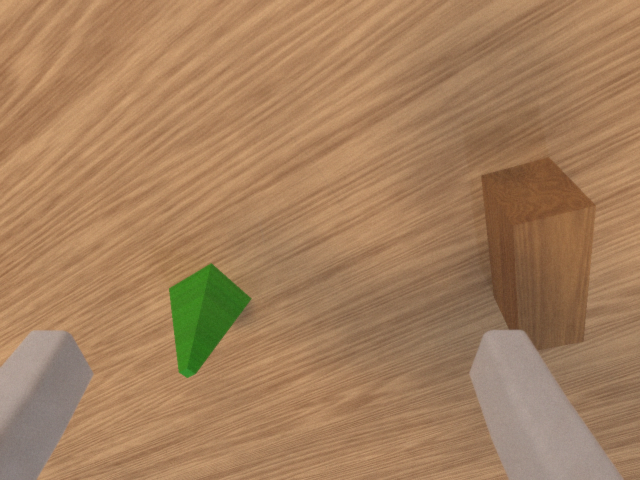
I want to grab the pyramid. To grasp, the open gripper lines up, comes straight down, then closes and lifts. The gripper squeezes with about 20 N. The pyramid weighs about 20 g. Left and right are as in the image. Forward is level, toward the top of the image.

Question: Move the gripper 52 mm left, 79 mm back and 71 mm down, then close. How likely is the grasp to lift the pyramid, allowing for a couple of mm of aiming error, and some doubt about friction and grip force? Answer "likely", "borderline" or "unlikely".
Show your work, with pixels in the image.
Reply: Open fingertips: (100, 334) and (292, 334)
Their height above the table: 32 mm
Way in: clear.
The fingers overlap it by 20 mm from their tips.
Width at the pads: 21 mm
Once gripped, the pads press on it about 20° from head-on.
Weight: about 20 g
Center of mass: (204, 314), 1 mm horizontally from the middle of where it's gripped
The pads can hold that.
Answer: likely
